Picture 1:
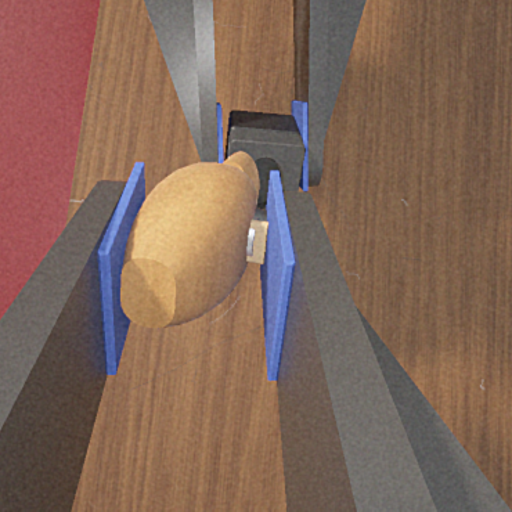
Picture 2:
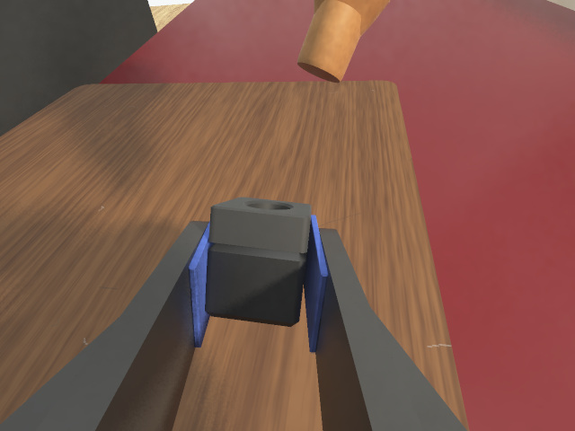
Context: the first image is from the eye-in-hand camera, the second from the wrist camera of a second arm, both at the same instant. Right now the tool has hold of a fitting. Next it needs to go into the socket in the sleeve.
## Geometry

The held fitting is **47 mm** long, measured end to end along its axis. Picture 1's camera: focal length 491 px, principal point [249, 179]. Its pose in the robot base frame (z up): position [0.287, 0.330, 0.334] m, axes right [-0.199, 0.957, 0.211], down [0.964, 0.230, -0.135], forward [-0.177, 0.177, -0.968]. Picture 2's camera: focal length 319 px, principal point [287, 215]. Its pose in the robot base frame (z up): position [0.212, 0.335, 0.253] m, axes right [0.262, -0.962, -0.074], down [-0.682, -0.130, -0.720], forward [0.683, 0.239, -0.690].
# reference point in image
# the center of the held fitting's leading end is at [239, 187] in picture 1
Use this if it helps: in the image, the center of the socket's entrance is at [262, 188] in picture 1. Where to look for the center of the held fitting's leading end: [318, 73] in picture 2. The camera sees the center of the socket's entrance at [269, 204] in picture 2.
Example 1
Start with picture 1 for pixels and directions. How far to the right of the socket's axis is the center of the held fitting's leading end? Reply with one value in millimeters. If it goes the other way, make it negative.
-5.4

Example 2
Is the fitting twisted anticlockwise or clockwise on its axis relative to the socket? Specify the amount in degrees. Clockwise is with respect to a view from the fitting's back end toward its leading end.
2° anticlockwise

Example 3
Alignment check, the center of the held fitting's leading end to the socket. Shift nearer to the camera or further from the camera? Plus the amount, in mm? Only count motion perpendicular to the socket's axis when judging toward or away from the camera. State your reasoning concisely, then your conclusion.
Picture 1: leading end at [239, 187], socket at [262, 188]
Picture 2: leading end at [318, 73], socket at [269, 204]
Let g be the gap along the axis, d the offset away from picture 1's camera, and s the offset to the right in picture 1
s ≈ -5.4 mm
In picture 1 it looks -0.9 mm out along the axis: 0.5 g + 0.87 d + 0.03 s = -0.9
In picture 2 it looks 24.7 mm out along the axis: 0.99 g + 0.1 d - 0.01 s = 24.7
Solving: g = 26.5 mm, d = -16.1 mm
=> 16.1 mm further

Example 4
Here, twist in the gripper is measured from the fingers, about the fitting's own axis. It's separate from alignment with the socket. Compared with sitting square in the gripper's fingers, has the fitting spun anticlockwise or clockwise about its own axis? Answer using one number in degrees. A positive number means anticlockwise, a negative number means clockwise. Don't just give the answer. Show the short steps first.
Across its leading end, its midline runs from [221, 183] to [258, 190]
Square in the fingers, that would run from [221, 184] to [258, 189]
So it's rolled about 1° clockwise
=> -1

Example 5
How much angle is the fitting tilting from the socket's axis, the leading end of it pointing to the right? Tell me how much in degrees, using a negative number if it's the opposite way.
14

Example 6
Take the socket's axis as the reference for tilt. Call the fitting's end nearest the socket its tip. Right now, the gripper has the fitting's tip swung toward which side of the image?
Right

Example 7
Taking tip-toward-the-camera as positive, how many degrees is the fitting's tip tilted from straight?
-14 degrees

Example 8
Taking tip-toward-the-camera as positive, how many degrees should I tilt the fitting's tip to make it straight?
14 degrees
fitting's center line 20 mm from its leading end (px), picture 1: [211, 219]
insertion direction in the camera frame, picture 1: [-0.05, -0.48, 0.88]
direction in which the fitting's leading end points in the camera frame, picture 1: [0.23, -0.27, 0.94]
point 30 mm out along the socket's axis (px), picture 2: [281, 74]
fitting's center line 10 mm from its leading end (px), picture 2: [342, 14]
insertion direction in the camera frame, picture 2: [-0.10, 0.99, 0.13]
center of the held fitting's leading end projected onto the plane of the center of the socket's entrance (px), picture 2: [303, 216]
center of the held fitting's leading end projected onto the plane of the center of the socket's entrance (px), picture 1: [236, 137]

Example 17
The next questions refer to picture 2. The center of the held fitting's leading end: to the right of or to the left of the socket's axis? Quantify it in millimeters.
7.5 mm right

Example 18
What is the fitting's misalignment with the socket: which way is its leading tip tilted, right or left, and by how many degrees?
Left, 16 degrees

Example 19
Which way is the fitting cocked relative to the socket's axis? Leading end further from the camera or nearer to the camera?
further
